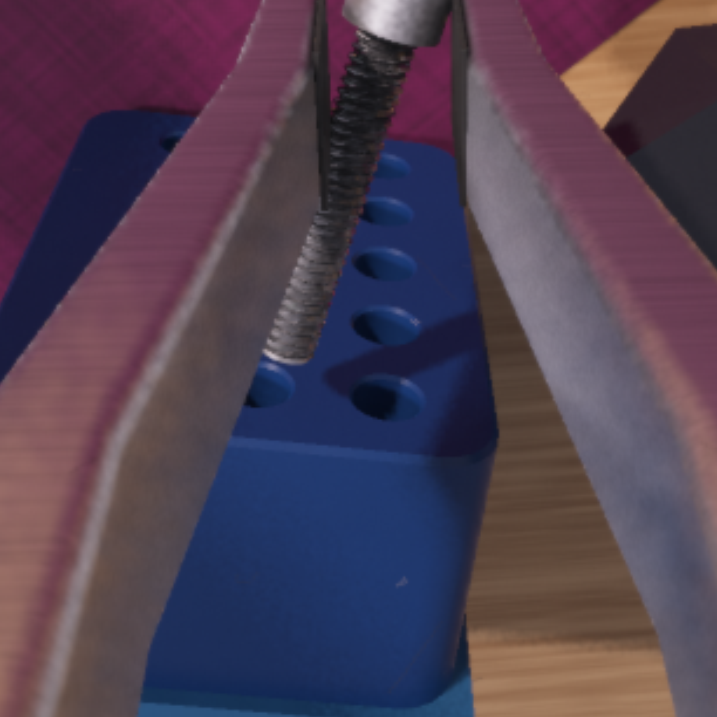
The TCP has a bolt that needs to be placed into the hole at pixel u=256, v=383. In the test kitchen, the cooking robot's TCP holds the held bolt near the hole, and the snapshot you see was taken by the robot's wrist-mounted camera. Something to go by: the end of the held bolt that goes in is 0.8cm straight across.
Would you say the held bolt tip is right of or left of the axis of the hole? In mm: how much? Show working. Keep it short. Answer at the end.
Tip at [284, 349], hole at [256, 383]
Gap along the axis ≈ 10.2 mm
Pushed straight in, it lands at [275, 415]
Its miss has a component of 23.4 px right
Scale that way ≈ 7.5 px/mm
Offset = 23.4 / 7.5 = 3.1 mm
Final answer: Right, 3.1 mm
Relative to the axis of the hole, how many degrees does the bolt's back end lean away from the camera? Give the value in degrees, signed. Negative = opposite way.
5
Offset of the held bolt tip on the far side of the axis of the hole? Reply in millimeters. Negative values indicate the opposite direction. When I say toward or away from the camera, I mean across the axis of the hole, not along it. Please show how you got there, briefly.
Tip at [284, 349], hole at [256, 383]
Gap along the axis ≈ 10.2 mm
Pushed straight in, it lands at [275, 415]
Its miss has a component of 29.2 px closer to the camera
Scale that way ≈ 4.51 px/mm
Offset = 29.2 / 4.51 = 6.5 mm
Final answer: -6.5
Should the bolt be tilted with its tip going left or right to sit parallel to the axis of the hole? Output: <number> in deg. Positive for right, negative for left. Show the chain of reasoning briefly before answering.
Tip at [284, 349]
30 mm back along its center line: [353, 139]
If it were straight, that would be at [310, 139]
The difference has a component of 43.6 px right
At about 8.2 px/mm, that's 43.6 / 8.2 = 5.3 mm
Its back end leans asin(5.3 / 30) = 10° that way, so its tip points left
Final answer: 10
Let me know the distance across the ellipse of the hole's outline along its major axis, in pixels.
70 px
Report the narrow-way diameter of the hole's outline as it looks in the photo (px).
41 px
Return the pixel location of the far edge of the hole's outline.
[258, 363]
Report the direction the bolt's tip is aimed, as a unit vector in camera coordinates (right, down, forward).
[-0.31, 0.92, 0.26]
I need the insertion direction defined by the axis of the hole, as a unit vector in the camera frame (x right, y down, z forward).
[-0.14, 0.92, 0.36]
